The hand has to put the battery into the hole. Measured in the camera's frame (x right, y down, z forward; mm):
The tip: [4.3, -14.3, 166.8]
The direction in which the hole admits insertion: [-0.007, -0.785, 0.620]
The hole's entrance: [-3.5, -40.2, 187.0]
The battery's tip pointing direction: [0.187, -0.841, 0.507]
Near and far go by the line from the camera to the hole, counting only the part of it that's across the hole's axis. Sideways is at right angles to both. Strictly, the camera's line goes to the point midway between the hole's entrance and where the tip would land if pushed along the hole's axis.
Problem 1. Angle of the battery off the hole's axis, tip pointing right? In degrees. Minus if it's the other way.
11.2

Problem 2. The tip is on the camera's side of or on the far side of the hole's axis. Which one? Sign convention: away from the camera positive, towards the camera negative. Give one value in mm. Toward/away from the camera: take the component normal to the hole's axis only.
0.3

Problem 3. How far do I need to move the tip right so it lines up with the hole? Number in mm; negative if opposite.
-7.5

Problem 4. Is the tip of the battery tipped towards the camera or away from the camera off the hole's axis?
towards
